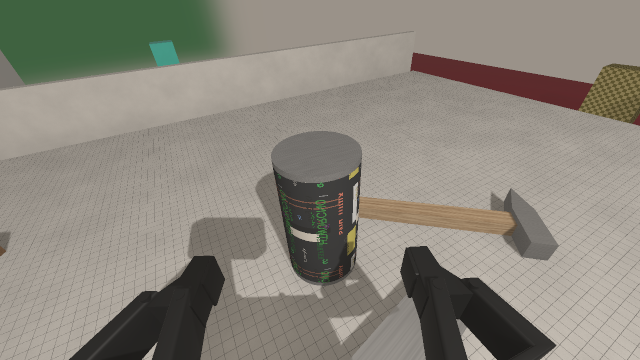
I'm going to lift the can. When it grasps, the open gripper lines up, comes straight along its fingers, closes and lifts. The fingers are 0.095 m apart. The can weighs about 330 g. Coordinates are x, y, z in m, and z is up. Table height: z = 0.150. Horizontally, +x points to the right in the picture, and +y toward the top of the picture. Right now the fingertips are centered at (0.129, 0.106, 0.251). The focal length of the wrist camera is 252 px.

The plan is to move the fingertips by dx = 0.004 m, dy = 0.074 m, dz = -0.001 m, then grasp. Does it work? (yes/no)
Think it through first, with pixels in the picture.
Open fingertips: (257, 183) and (382, 177)
Their height above the table: 0.100 m
Way in: clear.
The fingers overlap it by 0.026 m from their tips.
Width at the pads: 0.063 m
Once gripped, the pads press on it about 15° from head-on.
Weight: about 330 g
Center of mass: (320, 211)
The pads can hold that.
Answer: yes
